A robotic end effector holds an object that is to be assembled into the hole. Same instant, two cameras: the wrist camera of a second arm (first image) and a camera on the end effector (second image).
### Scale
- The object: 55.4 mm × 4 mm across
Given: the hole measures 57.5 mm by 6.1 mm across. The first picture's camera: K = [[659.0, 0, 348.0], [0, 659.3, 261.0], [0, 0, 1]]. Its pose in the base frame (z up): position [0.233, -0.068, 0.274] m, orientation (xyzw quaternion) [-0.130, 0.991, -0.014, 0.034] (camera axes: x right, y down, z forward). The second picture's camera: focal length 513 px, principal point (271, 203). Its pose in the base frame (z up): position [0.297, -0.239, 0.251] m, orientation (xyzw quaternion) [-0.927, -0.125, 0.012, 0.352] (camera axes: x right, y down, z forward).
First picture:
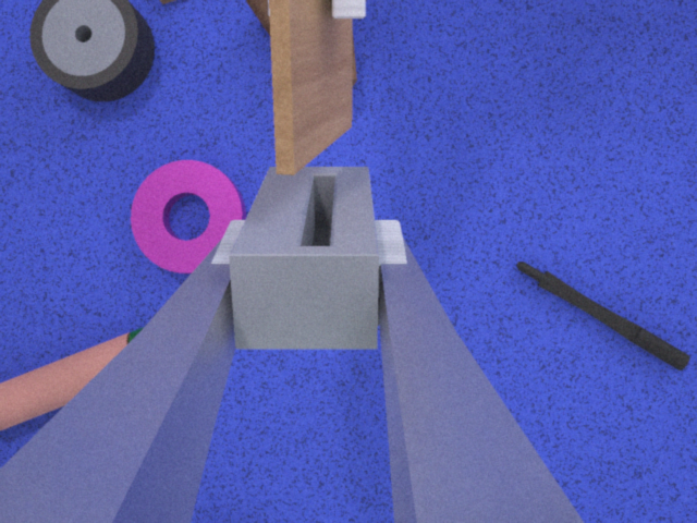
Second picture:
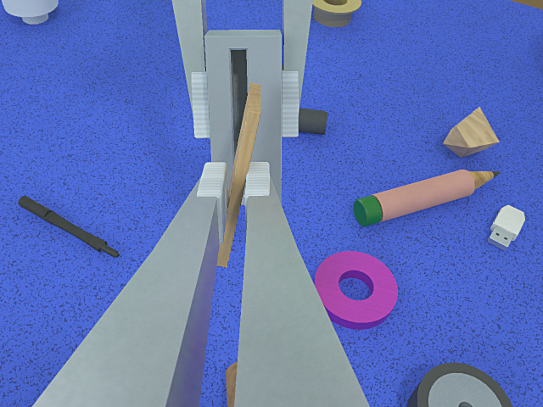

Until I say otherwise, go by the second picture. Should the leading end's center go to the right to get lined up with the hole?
no
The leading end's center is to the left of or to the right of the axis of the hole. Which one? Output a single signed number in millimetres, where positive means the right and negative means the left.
1.5
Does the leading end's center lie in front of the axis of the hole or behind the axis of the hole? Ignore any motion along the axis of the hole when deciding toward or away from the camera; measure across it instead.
behind
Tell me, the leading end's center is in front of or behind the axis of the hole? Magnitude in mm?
behind, 8.5 mm
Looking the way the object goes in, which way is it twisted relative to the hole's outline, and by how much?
Clockwise, 12.9°
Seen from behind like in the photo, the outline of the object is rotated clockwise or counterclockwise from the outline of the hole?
clockwise
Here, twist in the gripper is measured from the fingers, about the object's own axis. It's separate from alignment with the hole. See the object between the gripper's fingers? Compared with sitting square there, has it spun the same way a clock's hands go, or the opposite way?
It has spun the same way as a clock's hands, by 12.9°.
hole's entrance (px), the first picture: (320, 203)
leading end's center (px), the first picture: (319, 147)
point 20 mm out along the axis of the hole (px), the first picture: (319, 121)
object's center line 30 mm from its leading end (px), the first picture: (317, 19)
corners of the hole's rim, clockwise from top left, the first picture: (313, 173), (335, 173), (329, 245), (299, 245)
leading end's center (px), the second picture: (241, 152)
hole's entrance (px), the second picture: (240, 123)
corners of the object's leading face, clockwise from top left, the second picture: (250, 82), (260, 84), (232, 215), (223, 213)
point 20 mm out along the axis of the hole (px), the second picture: (238, 137)
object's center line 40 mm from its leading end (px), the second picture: (236, 193)
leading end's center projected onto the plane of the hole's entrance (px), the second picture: (242, 143)
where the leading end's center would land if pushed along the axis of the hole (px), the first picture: (320, 193)
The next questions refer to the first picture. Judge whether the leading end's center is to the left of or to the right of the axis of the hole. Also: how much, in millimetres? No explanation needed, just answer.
right, 0.1 mm
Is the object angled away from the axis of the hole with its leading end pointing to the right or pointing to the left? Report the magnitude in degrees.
0.0 deg
